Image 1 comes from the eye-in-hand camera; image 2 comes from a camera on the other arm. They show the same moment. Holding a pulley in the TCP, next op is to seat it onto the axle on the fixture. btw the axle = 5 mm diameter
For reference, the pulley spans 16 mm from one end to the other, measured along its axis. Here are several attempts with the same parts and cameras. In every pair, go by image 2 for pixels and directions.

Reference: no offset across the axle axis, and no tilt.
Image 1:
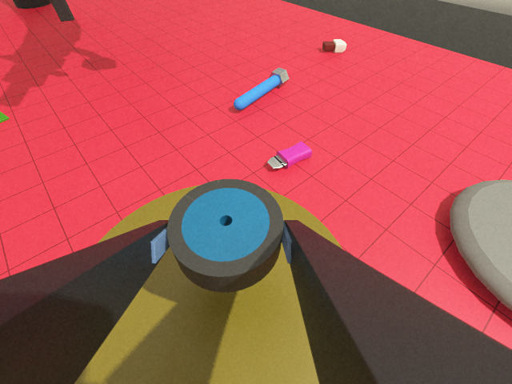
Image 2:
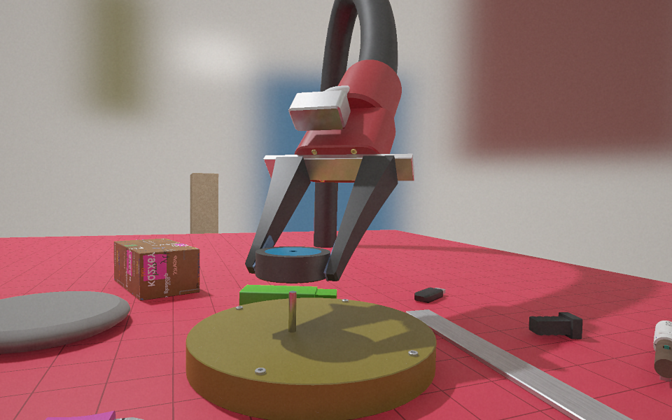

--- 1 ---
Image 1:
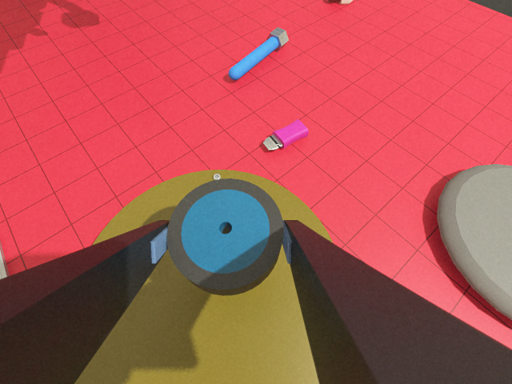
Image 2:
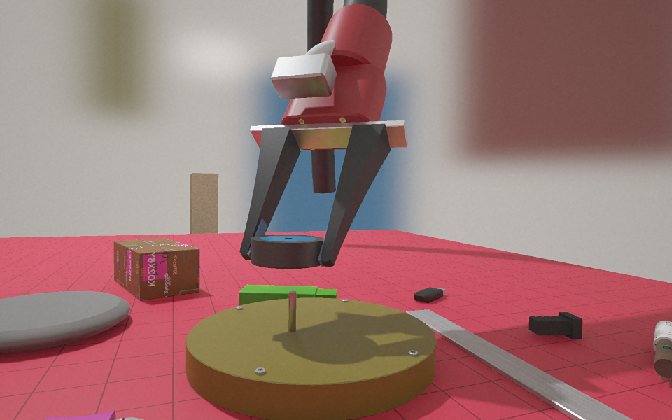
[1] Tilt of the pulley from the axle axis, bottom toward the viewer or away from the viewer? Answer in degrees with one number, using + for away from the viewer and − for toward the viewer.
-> 0
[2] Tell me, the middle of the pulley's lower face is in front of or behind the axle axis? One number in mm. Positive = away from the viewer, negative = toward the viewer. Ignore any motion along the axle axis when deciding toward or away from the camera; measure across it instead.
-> 2.0
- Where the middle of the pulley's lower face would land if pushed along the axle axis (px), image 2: (287, 291)

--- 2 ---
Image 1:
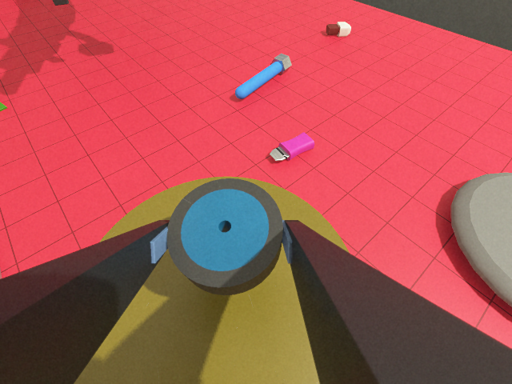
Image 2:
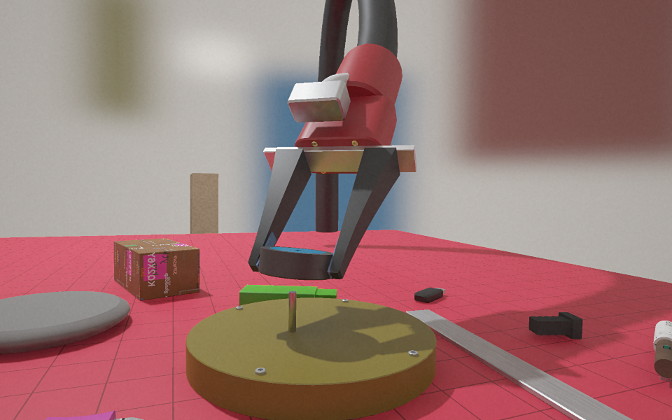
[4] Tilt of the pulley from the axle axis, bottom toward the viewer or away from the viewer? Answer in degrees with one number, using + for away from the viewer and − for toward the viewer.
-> -4
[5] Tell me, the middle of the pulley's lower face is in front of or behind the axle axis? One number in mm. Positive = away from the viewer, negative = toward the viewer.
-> 0.1
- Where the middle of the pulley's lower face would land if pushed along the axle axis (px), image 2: (295, 291)

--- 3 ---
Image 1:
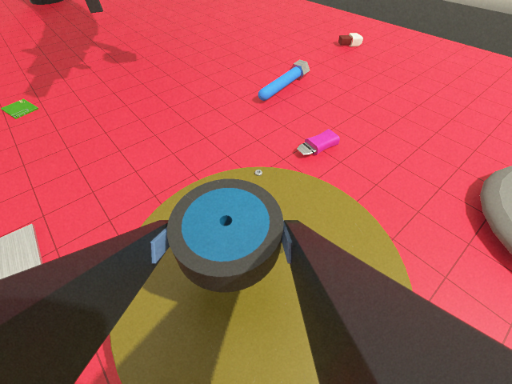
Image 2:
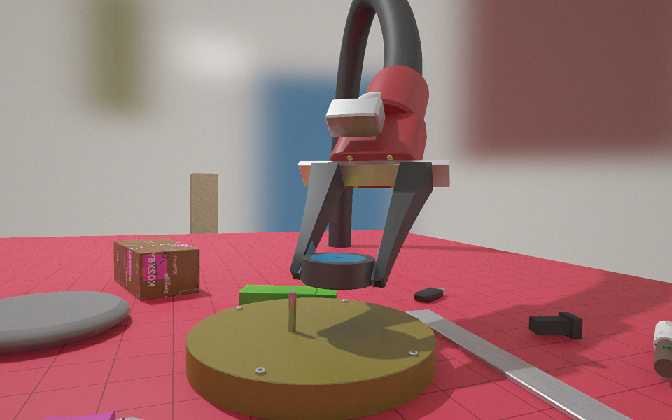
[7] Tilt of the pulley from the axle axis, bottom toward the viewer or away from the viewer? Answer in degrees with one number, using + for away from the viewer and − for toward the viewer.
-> 0
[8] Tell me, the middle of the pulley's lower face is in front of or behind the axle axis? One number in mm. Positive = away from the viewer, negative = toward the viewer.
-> 2.0
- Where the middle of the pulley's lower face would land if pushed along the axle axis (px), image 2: (337, 291)

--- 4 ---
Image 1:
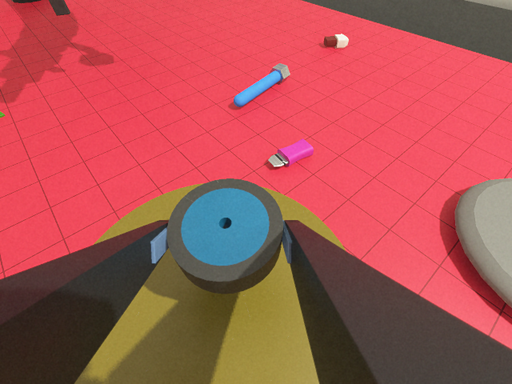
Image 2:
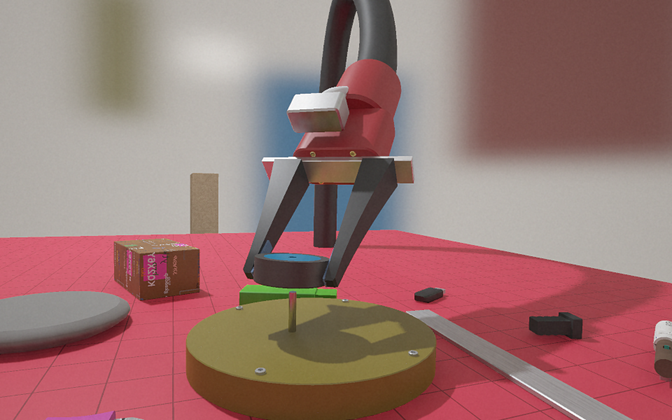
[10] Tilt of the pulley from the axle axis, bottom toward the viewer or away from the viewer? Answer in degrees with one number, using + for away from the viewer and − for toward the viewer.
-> -2
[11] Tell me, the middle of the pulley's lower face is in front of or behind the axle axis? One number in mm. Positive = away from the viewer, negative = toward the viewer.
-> -2.9
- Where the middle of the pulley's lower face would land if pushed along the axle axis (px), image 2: (291, 292)
